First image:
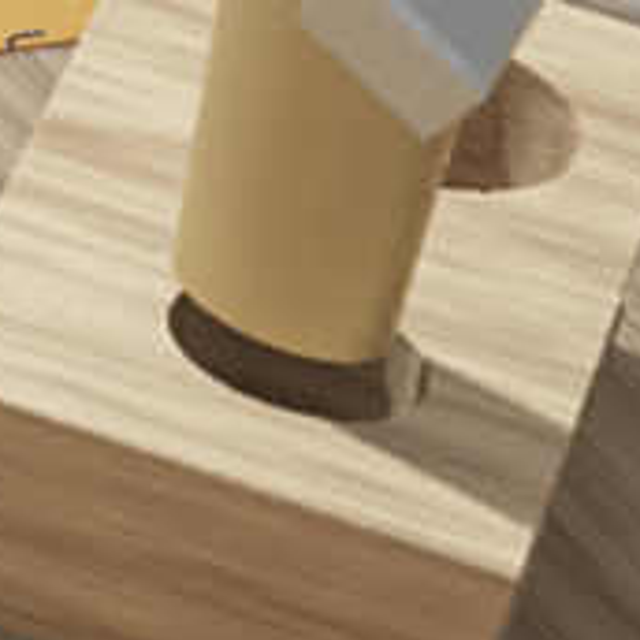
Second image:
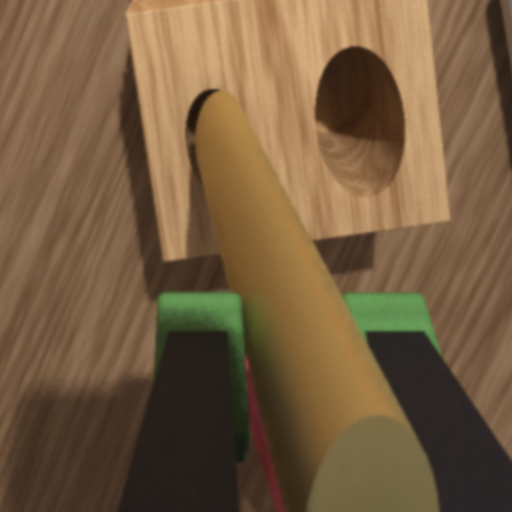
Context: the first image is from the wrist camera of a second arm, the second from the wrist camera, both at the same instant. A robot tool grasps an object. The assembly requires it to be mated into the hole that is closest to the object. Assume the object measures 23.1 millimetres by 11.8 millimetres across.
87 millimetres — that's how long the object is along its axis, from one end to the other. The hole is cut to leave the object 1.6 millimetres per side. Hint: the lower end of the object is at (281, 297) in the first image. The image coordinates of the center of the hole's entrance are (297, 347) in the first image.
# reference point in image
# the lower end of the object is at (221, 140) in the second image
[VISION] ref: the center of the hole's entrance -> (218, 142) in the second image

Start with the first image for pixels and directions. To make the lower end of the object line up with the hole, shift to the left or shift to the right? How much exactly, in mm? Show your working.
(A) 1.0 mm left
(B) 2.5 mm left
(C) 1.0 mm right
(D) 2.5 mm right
Tip at (281, 297), hole at (297, 347)
Gap along the axis ≈ 5.4 mm
Pushed straight in, it lands at (274, 332)
Its miss has a component of 26.2 px to the left
Scale that way ≈ 10.42 px/mm
Offset = 26.2 / 10.42 = 2.5 mm
Final answer: D
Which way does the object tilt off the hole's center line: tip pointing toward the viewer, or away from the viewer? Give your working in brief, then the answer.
Tip at (281, 297)
20 mm back along its center line: (319, 141)
If it were straight, that would be at (313, 153)
The difference has a component of 14.1 px away from the viewer
At about 8.9 px/mm, that's 14.1 / 8.9 = 1.6 mm
Its tail end leans asin(1.6 / 20) = 5° that way, so its tip points toward the viewer
Final answer: toward
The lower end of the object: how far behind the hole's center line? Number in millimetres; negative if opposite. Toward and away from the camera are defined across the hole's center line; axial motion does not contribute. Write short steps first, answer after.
The first image: tip at (281, 297), hole at (297, 347)
The second image: tip at (221, 140), hole at (218, 142)
Let g be the gap along the axis, d the offset away from the first image's camera, and s the offset to the right in the first image
s ≈ -2.5 mm
In the first image it looks 4.2 mm out along the axis: 0.61 g + 0.79 d + 0.01 s = 4.2
In the second image it looks 0.8 mm across the axis (right is positive): 0.99 d + 0.14 s = 0.8
Solving: g = 5.4 mm, d = 1.2 mm
Final answer: 1.2
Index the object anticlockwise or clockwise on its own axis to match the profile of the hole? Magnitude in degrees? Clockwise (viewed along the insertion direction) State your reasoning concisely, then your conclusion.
Across its tip, its midline runs from (176, 249) to (389, 346)
Matched to the hole, that would run from (169, 260) to (395, 335)
So it's rolled about 8° clockwise
Final answer: 8° anticlockwise
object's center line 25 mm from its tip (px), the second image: (240, 192)
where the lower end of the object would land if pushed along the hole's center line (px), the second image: (219, 131)
